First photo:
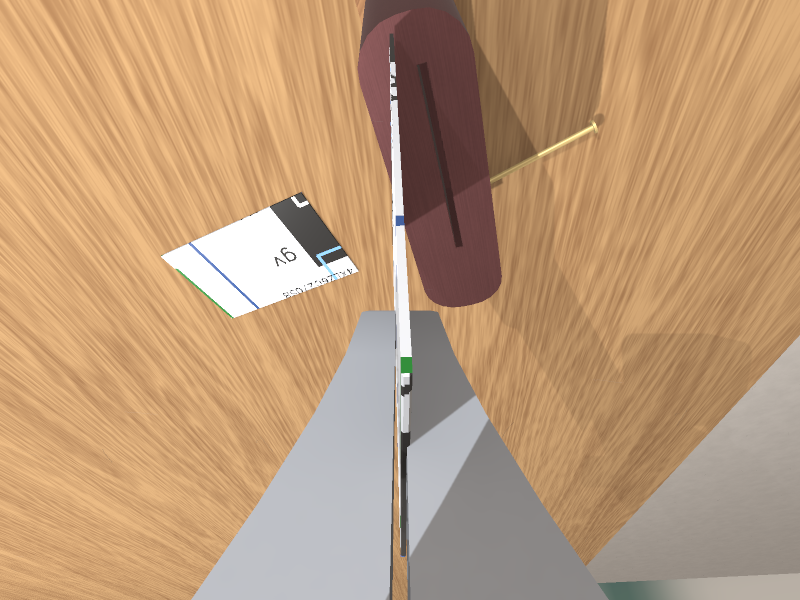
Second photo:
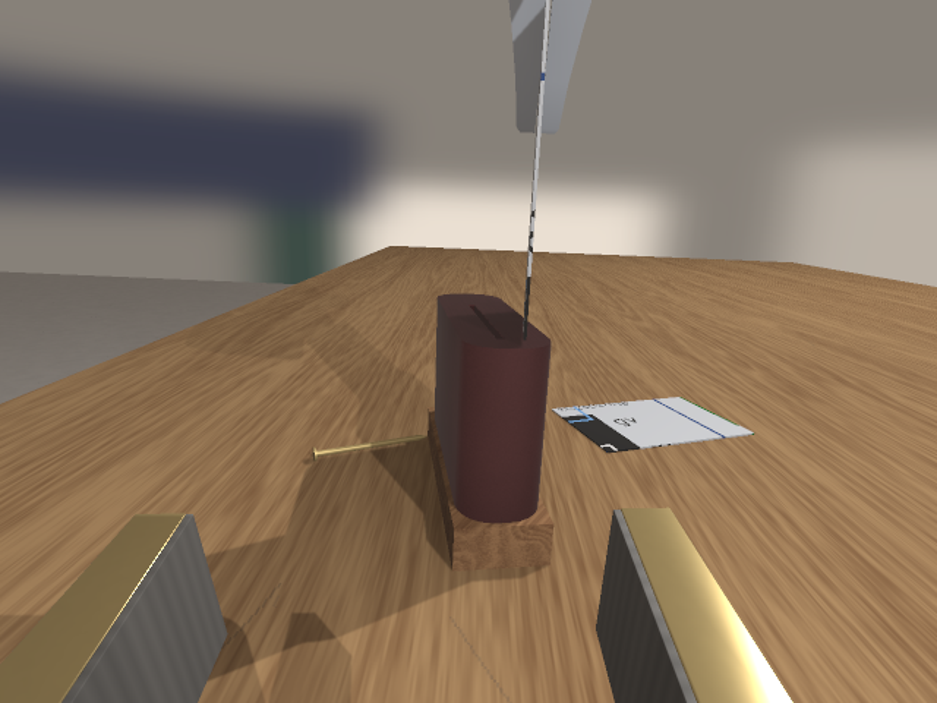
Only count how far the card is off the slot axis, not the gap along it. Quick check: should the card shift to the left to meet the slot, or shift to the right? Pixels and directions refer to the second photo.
It should shift to the left.

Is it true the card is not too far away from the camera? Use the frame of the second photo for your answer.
Yes

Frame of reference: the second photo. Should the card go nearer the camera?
No

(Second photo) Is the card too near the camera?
Yes
